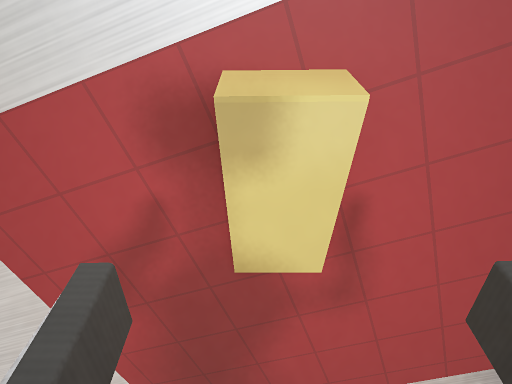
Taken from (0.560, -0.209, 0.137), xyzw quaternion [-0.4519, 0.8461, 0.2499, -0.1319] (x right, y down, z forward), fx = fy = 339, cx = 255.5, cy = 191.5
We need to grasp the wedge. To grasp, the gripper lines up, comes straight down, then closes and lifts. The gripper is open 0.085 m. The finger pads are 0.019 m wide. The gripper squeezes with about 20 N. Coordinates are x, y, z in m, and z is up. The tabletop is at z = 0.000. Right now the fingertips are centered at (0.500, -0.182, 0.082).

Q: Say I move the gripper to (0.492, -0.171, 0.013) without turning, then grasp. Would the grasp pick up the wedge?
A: Yes

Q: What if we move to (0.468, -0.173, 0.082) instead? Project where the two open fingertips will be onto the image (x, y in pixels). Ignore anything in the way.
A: (182, 367) and (474, 366)

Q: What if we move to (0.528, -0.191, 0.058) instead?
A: (99, 145) and (435, 142)
